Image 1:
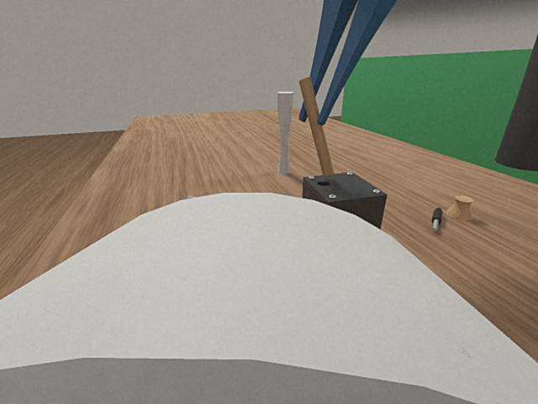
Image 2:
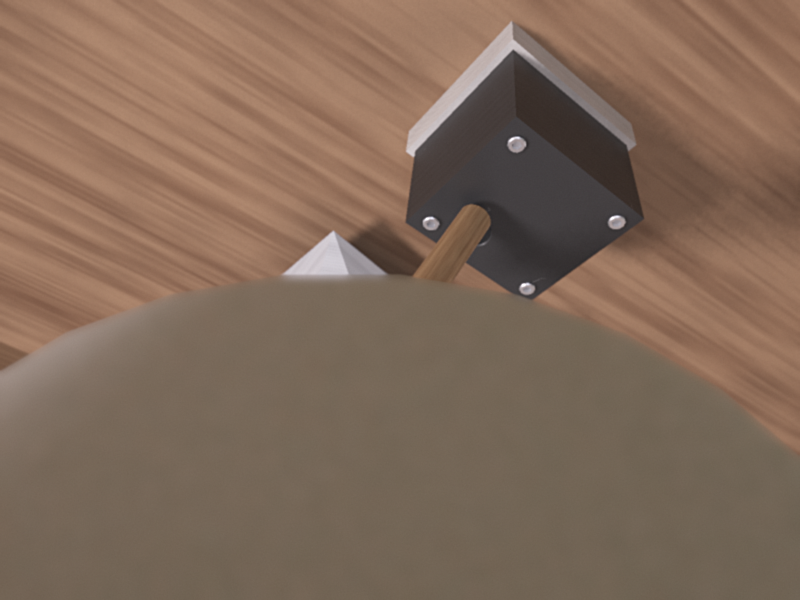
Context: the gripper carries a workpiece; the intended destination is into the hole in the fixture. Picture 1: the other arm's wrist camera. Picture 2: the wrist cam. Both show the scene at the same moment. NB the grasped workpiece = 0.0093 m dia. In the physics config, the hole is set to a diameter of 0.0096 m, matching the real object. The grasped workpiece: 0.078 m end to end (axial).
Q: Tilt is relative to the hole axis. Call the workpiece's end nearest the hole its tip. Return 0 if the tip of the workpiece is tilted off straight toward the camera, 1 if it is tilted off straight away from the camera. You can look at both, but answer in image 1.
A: 0

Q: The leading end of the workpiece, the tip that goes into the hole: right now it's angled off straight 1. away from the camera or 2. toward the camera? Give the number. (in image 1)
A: 2

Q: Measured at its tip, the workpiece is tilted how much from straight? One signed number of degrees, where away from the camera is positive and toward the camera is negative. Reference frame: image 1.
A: -11°

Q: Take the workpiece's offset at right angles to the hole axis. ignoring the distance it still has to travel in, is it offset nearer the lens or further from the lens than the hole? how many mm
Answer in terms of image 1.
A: further from the lens, 8.4 mm

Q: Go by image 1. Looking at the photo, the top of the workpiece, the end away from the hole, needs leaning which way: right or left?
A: right

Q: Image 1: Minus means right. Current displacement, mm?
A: -3.8 mm

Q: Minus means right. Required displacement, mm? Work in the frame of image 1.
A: 3.8 mm
